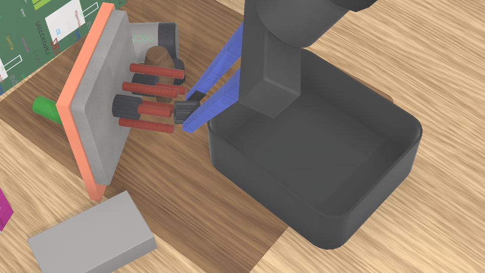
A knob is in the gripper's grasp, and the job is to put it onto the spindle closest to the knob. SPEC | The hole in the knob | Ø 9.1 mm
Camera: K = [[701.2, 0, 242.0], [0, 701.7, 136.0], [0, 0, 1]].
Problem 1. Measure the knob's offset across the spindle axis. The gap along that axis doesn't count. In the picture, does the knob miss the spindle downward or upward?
It misses upward in the picture.
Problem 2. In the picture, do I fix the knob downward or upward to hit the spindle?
Fix it downward in the picture.
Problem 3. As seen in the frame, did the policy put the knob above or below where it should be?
Above
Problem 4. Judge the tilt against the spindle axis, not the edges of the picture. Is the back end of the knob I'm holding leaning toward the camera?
No.
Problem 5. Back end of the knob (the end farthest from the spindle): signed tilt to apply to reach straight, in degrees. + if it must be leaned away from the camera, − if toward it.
-20°
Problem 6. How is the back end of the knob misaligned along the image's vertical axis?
Tilted up
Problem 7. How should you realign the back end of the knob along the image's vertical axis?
Tilt it down
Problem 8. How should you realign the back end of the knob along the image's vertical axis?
Tilt it down
